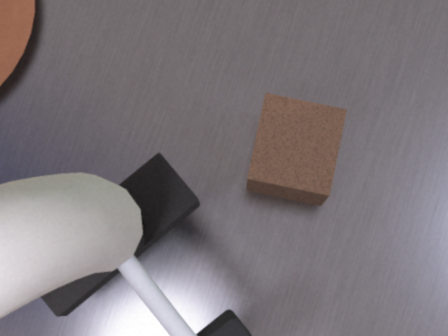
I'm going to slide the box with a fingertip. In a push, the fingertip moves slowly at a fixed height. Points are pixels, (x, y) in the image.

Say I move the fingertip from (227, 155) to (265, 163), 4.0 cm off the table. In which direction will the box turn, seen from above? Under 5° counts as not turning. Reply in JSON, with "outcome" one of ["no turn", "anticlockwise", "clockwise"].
{"outcome": "anticlockwise"}
